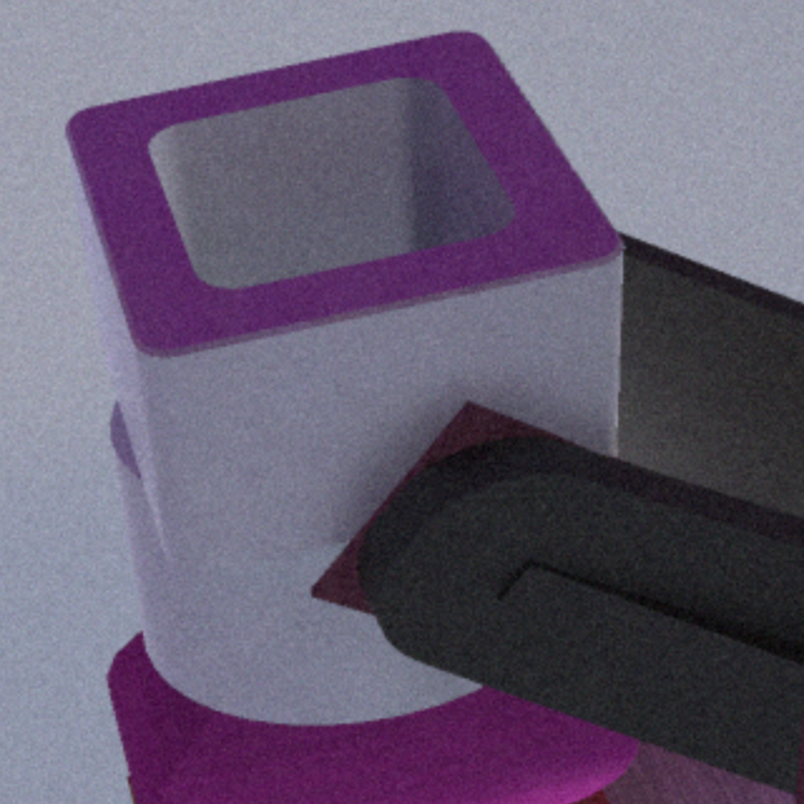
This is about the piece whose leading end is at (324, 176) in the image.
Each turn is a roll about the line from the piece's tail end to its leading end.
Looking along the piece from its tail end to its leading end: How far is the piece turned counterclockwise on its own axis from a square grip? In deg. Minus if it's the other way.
+4
